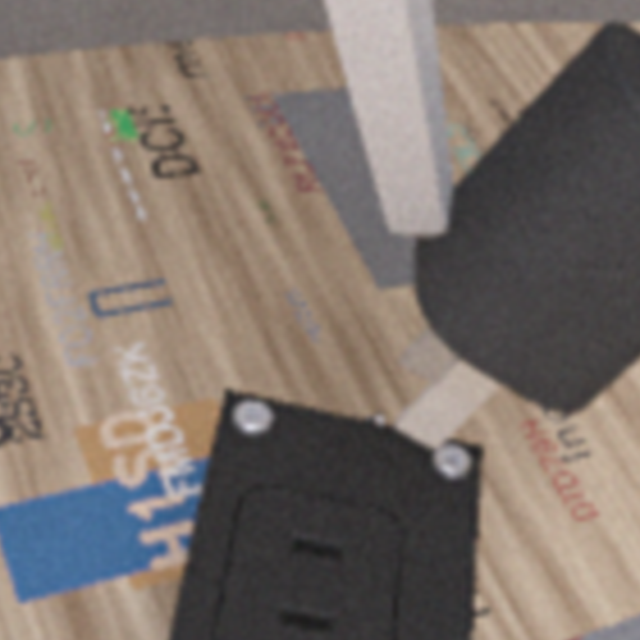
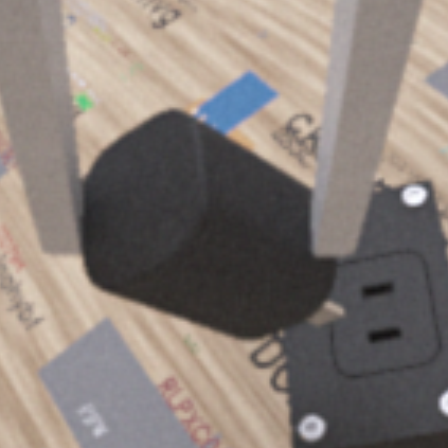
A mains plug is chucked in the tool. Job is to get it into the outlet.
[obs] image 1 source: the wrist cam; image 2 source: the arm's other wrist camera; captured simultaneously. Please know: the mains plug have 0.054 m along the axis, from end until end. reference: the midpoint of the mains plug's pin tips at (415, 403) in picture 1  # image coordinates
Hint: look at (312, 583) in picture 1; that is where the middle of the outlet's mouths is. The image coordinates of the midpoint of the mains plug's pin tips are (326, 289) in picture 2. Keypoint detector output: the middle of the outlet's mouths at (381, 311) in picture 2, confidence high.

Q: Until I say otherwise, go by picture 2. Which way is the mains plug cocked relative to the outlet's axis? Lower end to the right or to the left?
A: Right
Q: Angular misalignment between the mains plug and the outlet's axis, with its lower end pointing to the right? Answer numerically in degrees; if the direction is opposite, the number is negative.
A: +23
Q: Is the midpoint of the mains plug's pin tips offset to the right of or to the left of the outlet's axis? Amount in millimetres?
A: 9.4 mm left
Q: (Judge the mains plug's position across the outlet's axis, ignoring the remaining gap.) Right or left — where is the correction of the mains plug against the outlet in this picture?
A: Right
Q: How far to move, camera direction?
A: 8.8 mm away from the camera.
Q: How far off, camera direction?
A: 8.8 mm too close to the camera.
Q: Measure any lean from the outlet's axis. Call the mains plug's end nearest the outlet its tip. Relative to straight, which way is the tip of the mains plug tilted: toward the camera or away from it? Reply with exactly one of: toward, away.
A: away
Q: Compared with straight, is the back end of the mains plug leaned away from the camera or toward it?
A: Toward the camera
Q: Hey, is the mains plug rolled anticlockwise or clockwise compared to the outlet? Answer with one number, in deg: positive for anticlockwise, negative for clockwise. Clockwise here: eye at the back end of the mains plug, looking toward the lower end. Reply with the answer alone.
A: 0
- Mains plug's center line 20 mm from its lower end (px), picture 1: (509, 306)
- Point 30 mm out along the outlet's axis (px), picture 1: (350, 460)
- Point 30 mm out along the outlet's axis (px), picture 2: (356, 243)
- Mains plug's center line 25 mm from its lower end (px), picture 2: (250, 252)
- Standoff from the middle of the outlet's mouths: 31.4 mm
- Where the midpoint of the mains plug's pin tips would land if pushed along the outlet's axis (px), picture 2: (356, 356)
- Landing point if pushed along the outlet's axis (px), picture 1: (367, 534)
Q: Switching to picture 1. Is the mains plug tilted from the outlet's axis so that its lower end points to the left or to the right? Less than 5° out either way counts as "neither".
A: Left
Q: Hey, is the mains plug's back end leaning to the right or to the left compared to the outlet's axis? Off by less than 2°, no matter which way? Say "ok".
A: Right
